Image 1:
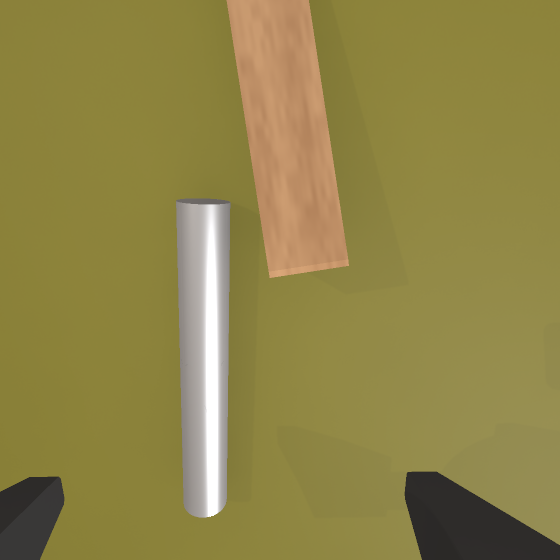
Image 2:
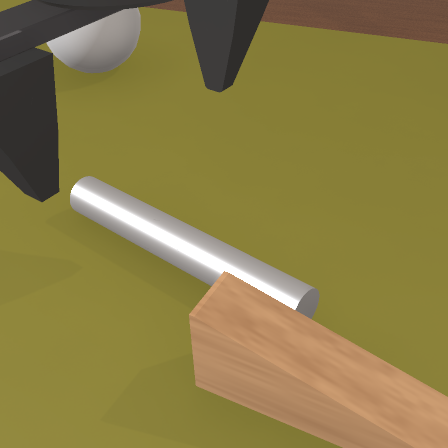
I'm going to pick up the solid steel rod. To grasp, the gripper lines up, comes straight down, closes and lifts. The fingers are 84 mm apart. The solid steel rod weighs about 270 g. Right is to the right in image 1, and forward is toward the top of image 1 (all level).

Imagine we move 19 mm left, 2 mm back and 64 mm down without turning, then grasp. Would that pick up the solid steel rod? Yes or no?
Yes

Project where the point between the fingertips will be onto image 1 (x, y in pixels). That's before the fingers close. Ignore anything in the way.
(201, 365)

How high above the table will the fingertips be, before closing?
9 mm

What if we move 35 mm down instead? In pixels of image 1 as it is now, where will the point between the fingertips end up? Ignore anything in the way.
(244, 404)
